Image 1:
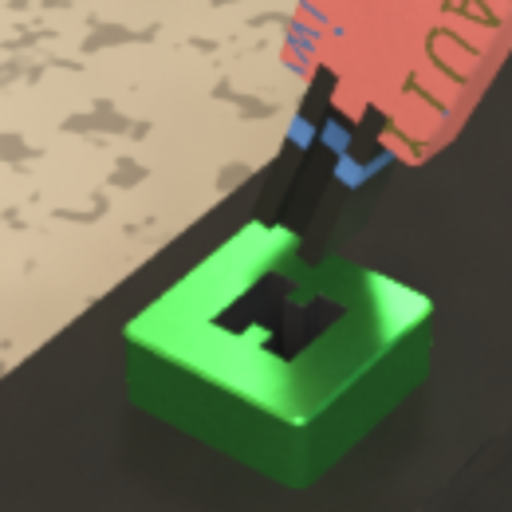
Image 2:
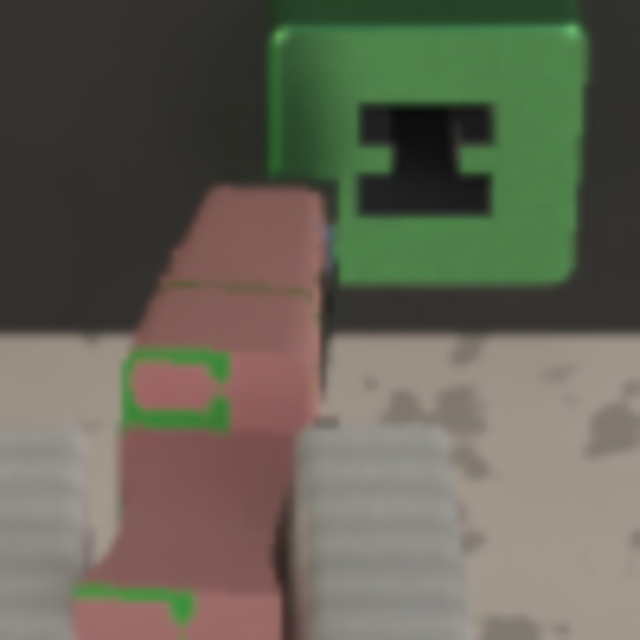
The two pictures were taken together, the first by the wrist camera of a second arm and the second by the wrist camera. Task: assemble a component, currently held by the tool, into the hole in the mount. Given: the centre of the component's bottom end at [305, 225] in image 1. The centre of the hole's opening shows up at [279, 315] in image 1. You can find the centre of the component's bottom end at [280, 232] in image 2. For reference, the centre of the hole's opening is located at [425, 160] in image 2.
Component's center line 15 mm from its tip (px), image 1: [358, 115]
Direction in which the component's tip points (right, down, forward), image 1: [-0.31, 0.62, 0.72]
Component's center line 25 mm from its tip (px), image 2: [253, 360]
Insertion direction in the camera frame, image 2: [0.00, -0.40, 0.92]
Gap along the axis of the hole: 2.0 mm
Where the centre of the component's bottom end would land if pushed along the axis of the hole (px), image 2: [279, 214]
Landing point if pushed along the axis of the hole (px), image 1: [305, 241]
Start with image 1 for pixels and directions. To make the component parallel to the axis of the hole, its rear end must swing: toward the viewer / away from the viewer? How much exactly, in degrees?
7° away
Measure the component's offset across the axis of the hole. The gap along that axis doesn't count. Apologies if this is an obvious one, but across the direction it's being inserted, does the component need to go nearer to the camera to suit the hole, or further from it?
nearer
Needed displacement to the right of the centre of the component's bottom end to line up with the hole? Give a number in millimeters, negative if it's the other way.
-2.4
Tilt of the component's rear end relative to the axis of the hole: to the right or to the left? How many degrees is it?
18° right
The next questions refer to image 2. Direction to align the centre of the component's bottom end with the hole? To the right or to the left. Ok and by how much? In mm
10.2 mm right
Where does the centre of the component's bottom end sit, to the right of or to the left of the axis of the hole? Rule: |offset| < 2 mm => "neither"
Left
